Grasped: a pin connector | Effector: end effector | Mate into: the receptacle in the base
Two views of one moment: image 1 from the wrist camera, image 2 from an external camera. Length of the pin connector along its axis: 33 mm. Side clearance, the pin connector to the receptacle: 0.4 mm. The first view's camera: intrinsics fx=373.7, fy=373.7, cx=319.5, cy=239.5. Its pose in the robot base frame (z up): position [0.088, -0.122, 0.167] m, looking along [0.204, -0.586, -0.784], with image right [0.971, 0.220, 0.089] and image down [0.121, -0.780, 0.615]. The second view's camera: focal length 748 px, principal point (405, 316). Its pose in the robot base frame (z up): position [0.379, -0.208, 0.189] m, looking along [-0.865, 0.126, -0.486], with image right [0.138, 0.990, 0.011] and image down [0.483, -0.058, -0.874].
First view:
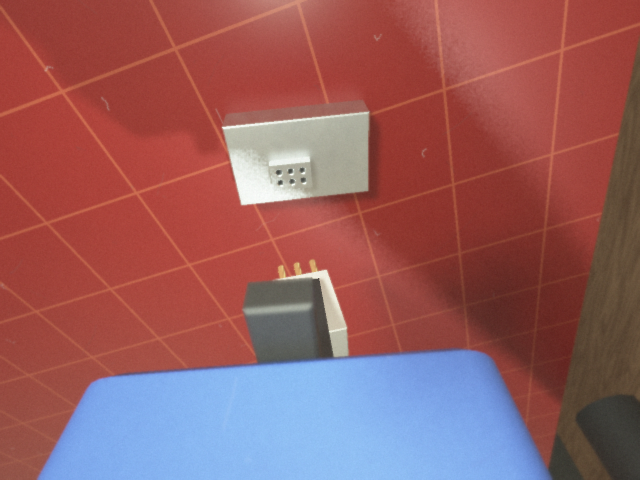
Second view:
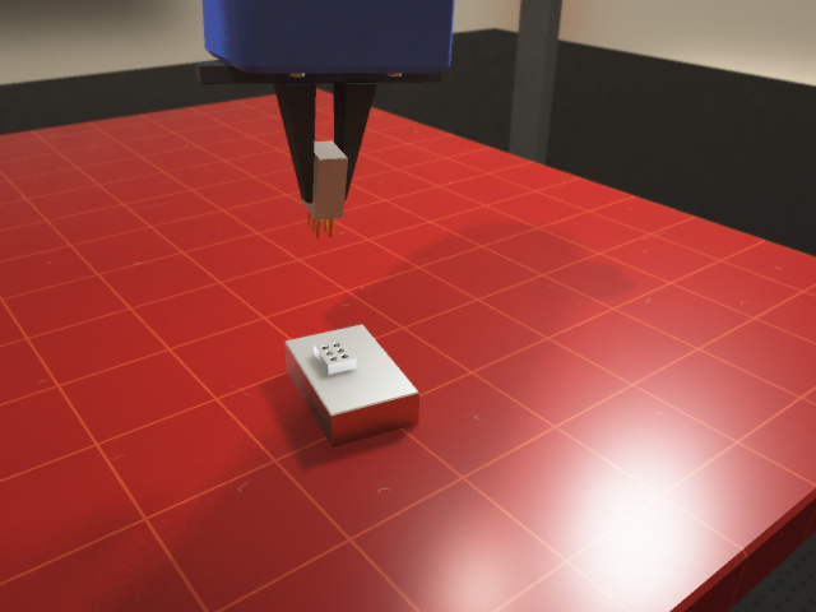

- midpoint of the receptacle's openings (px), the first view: (291, 176)
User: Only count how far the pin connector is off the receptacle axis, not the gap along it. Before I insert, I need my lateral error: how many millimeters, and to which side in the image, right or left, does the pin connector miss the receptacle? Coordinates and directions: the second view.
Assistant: 3.8 mm, left
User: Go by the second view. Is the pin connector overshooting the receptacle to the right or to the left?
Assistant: left
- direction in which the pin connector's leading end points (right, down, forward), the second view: [-0.13, 0.83, 0.55]
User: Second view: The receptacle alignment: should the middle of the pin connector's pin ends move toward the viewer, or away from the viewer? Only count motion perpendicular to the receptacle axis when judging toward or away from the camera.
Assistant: away
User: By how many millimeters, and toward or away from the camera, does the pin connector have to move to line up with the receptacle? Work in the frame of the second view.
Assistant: 1.2 mm away from the camera.
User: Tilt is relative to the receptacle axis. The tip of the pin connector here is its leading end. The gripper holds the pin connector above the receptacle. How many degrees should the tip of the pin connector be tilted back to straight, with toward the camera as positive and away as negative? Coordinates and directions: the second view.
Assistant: +5.0°
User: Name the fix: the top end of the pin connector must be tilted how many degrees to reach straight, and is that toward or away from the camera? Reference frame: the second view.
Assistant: 5.0 degrees away from the camera
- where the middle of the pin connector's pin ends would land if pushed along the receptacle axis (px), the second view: (326, 353)
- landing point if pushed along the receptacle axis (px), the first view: (292, 184)
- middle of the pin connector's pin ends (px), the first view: (297, 271)
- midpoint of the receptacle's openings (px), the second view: (334, 351)
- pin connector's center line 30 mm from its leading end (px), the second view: (325, 157)
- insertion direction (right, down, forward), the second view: [-0.01, 0.87, 0.49]
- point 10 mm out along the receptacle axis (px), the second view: (334, 331)
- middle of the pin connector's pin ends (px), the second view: (320, 230)
